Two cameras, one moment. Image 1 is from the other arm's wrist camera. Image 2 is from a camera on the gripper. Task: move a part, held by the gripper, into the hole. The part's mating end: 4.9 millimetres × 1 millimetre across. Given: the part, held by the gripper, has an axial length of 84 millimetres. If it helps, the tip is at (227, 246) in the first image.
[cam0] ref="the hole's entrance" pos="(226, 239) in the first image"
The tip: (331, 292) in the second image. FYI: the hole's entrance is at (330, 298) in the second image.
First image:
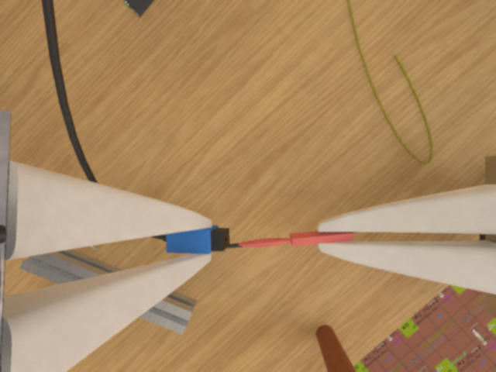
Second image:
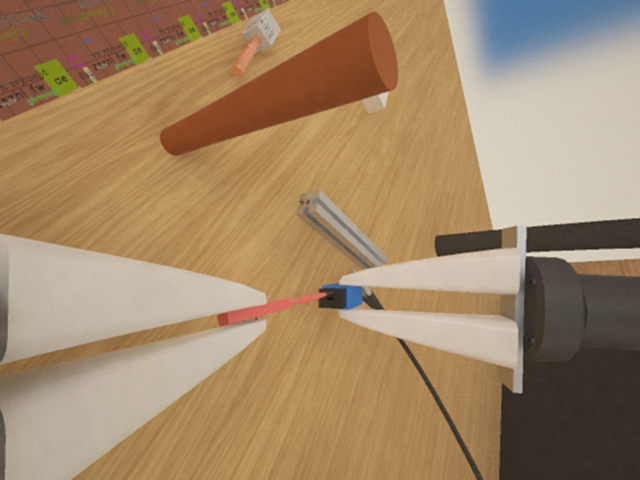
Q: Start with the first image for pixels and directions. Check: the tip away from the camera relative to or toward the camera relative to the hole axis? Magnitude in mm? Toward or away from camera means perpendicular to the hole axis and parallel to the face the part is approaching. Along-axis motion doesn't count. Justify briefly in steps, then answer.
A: The first image: tip at (227, 246), hole at (226, 239)
The second image: tip at (331, 292), hole at (330, 298)
Let g be the gap along the axis, d the offset away from the first image's camera, and s the offset downward in the first image
s ≈ 4.5 mm
In the first image it looks 1.2 mm out along the axis: 0.97 g + 0.26 d = 1.2
In the second image it looks -2.0 mm out along the axis: 0.41 g + 0.81 d - 0.43 s = -2.0
Solving: g = 1.5 mm, d = -0.8 mm
So: toward, 0.8 mm

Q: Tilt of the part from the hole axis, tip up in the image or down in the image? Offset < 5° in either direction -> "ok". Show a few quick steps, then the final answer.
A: Tip at (227, 246)
50 mm back along its center line: (302, 238)
If it were straight, that would be at (305, 247)
The difference has a component of 9.0 px up in the image
At about 1.57 px/mm, that's 9.0 / 1.57 = 5.7 mm
Its back end leans asin(5.7 / 50) = 7° that way, so its tip points down in the image
So: down

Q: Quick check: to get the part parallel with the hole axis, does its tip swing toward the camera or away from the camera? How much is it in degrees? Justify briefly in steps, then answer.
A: If it were straight, the part would be seen about 75° from end-on
It's seen about 88° from end-on
Its back end leans 88 - 75 = 13° away from the camera, so its tip points toward the camera
So: away, 13°
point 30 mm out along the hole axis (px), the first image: (271, 240)
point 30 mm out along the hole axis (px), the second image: (309, 304)
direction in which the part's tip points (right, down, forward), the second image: [0.62, -0.04, 0.78]
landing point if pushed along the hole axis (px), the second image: (332, 292)
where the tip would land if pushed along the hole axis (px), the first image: (225, 246)
